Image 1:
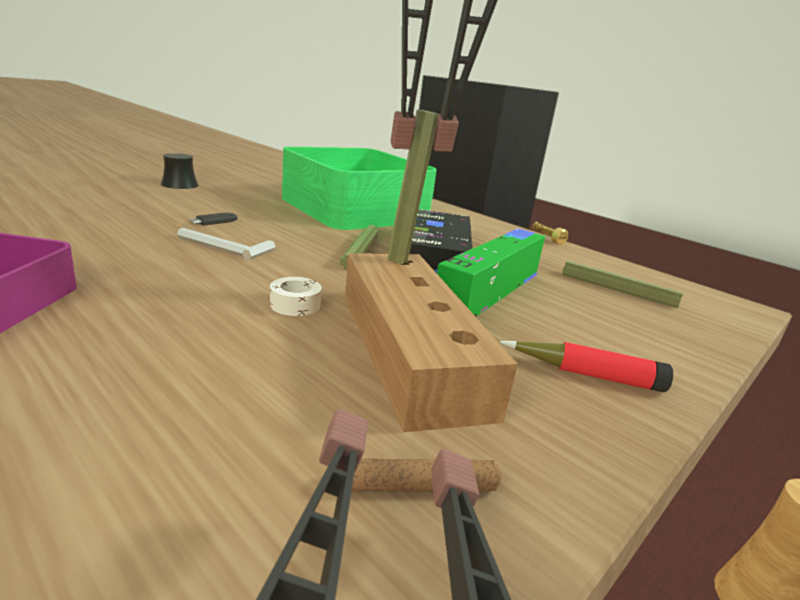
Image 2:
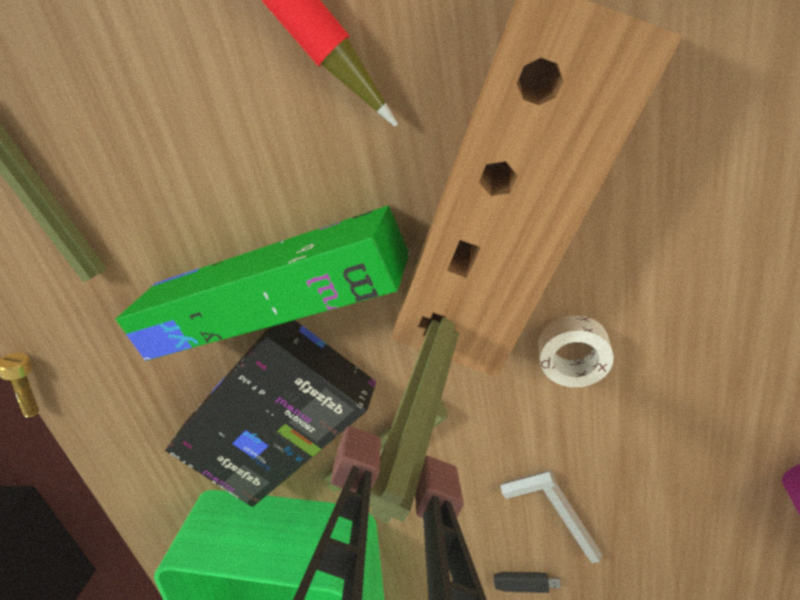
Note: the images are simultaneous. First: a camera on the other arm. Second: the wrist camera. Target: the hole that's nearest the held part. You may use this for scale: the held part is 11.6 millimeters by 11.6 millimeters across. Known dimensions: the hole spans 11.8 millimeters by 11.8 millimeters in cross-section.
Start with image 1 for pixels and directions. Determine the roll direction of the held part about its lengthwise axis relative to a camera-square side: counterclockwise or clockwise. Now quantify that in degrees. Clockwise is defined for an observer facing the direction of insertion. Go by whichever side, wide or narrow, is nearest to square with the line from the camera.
15 degrees counterclockwise
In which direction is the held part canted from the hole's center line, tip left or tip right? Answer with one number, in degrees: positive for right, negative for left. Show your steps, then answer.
Tip at (397,260)
50 mm back along its center line: (414,178)
If it were straight, that would be at (407,178)
The difference has a component of 6.9 px right
At about 1.75 px/mm, that's 6.9 / 1.75 = 3.9 mm
Its rear end leans asin(3.9 / 50) = 4° that way, so its tip points left
=> -4
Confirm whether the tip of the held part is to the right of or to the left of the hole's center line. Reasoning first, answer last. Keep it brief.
Tip at (397,260), hole at (403,261)
Gap along the axis ≈ 0.6 mm
Pushed straight in, it lands at (397,261)
Its miss has a component of 6.0 px left
Scale that way ≈ 1.64 px/mm
Offset = 6.0 / 1.64 = 3.7 mm
=> Left
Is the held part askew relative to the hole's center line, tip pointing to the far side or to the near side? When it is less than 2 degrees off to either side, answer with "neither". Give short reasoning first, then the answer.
If it were straight, the held part would be seen about 71° from end-on
It's seen about 72° from end-on
Its rear end leans 72 - 71 = 1° to the far side, so its tip points to the near side
=> neither
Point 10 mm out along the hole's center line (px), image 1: (405,245)
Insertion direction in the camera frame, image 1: [-0.11, 0.91, 0.40]
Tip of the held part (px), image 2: (443,330)
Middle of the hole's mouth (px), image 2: (434,326)
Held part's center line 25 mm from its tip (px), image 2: (431,367)
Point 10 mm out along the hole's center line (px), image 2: (431,341)
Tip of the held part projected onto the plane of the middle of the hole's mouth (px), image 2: (443,330)
